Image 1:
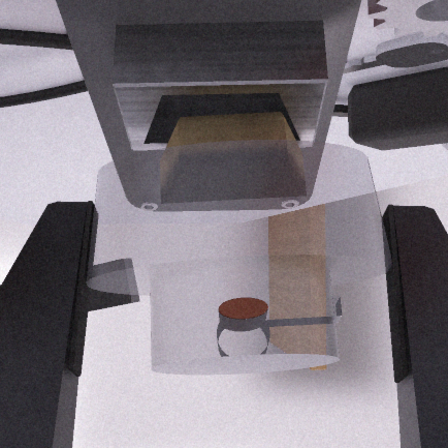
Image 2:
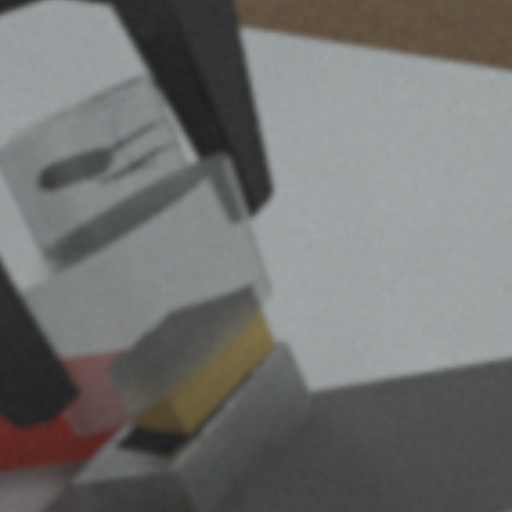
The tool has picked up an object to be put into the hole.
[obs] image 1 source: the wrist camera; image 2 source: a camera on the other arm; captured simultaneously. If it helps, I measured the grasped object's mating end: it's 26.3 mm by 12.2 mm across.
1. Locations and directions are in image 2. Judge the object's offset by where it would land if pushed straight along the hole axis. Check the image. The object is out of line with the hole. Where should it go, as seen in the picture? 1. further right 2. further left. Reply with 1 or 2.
2
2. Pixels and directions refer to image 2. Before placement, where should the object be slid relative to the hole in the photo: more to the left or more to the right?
It should be slid more to the left.
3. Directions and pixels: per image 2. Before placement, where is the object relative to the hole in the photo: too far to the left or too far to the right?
It's too far to the right.
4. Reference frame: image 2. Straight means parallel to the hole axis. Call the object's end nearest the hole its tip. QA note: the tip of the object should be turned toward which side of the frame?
Right
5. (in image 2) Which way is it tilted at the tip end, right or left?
left
